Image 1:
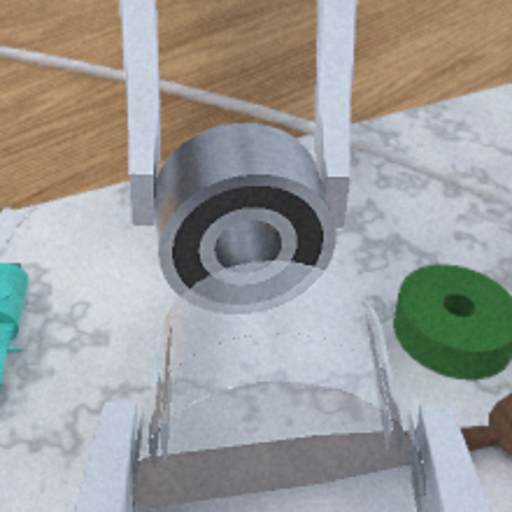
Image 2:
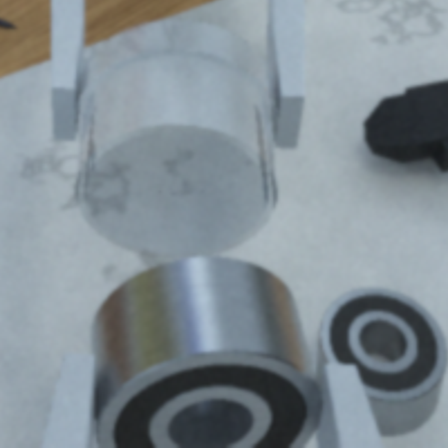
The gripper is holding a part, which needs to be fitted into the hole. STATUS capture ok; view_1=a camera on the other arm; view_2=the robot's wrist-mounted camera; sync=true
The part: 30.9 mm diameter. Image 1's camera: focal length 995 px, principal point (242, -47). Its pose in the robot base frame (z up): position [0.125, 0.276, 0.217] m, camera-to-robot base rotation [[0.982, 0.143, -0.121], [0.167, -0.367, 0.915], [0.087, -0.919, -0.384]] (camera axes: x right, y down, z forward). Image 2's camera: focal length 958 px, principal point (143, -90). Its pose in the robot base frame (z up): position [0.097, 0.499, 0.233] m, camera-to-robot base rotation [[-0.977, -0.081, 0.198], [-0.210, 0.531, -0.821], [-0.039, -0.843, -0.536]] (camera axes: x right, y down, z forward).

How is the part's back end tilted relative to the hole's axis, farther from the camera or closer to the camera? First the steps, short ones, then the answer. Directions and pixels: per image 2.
If it were straight, the part would be seen about 57° from end-on
It's seen about 54° from end-on
Its back end leans 57 - 54 = 3° closer to the camera, so its leading end points farther from the camera
Answer: closer

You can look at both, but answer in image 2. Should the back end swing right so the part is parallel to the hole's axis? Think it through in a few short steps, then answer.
Leading end at (194, 328)
10 mm back along its center line: (205, 391)
If it were straight, that would be at (195, 394)
The difference has a component of 9.3 px right
At about 7.22 px/mm, that's 9.3 / 7.22 = 1.3 mm
Its back end leans asin(1.3 / 10) = 7° that way, so its leading end points left
Answer: no
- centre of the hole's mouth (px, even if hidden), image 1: (270, 354)
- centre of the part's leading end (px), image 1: (248, 247)
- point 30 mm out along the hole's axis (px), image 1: (263, 229)
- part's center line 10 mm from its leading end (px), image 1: (240, 208)
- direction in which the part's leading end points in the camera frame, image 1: [0.14, 0.43, -0.89]
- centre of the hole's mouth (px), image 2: (175, 195)
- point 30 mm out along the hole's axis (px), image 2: (175, 364)
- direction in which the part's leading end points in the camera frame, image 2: [-0.10, -0.50, 0.86]
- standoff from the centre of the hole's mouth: 24.5 mm
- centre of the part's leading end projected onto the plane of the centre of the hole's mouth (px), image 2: (192, 195)
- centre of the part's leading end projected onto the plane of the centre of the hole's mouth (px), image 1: (251, 352)

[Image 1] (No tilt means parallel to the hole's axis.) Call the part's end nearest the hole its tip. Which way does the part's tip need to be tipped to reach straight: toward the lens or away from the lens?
Toward the lens, by 4°.

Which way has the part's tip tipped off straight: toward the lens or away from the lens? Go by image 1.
Away from the lens, by 4°.
